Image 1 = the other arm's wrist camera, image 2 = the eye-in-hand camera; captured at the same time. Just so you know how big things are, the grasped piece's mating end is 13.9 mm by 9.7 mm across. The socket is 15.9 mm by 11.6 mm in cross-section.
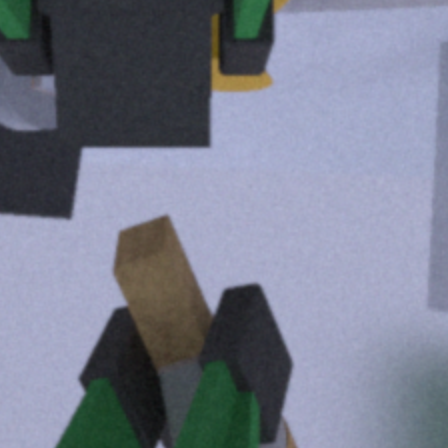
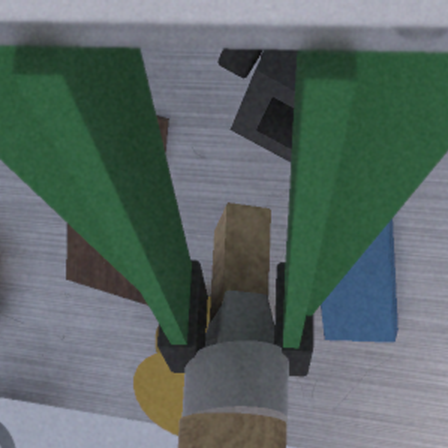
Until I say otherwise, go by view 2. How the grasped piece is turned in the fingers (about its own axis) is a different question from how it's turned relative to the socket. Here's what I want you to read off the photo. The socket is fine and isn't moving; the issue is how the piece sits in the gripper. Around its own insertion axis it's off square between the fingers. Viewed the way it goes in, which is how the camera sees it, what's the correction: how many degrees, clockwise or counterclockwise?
15 degrees counterclockwise

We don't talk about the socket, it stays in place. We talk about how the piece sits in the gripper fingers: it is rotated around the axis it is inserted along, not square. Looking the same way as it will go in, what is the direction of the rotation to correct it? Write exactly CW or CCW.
CCW

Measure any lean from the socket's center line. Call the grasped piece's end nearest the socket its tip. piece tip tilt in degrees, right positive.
-21

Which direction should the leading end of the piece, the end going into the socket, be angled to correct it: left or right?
right
